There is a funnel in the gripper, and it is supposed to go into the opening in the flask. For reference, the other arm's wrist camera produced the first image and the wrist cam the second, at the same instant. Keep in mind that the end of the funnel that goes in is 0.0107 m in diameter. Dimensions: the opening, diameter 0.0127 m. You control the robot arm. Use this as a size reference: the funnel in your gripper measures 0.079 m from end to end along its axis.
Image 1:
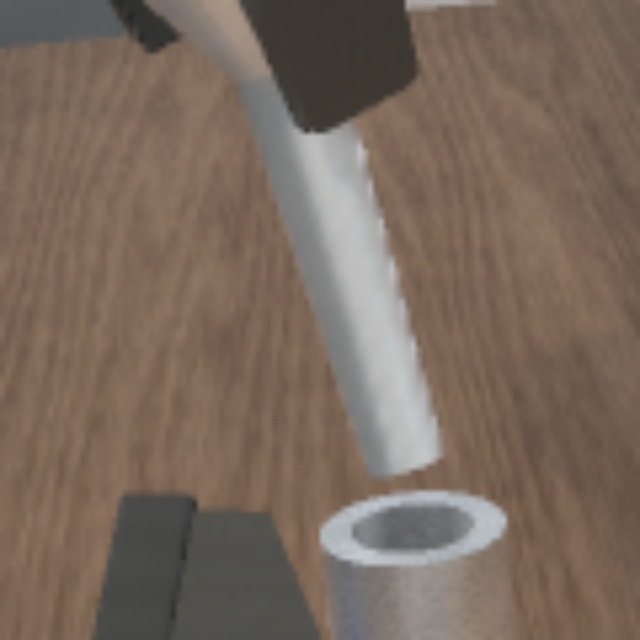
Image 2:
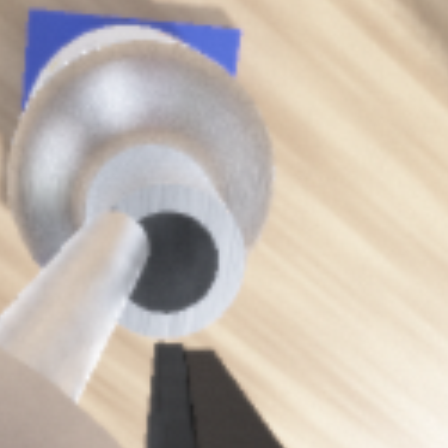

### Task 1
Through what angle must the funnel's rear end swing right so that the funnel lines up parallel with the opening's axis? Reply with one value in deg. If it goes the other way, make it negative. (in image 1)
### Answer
11
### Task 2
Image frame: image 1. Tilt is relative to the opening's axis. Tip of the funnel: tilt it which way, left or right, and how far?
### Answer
11° to the left
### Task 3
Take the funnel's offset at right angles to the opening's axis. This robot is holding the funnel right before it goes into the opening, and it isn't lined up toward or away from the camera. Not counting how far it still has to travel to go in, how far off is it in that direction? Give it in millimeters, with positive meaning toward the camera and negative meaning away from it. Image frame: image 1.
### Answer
-7 mm
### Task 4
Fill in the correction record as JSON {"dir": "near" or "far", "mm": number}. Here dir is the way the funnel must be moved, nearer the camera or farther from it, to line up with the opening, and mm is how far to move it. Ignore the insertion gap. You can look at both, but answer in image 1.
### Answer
{"dir": "near", "mm": 7}
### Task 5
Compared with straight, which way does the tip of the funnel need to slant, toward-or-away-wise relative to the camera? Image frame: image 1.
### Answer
Away from the camera
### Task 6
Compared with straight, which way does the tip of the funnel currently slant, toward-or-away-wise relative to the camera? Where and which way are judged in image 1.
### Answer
Toward the camera
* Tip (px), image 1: (406, 464)
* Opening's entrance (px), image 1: (412, 527)
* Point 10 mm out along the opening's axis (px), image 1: (404, 436)
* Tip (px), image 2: (113, 246)
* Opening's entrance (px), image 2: (166, 263)
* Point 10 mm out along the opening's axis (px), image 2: (174, 286)
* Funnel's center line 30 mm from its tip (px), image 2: (39, 354)
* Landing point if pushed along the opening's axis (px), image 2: (112, 238)
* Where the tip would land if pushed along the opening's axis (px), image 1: (410, 500)
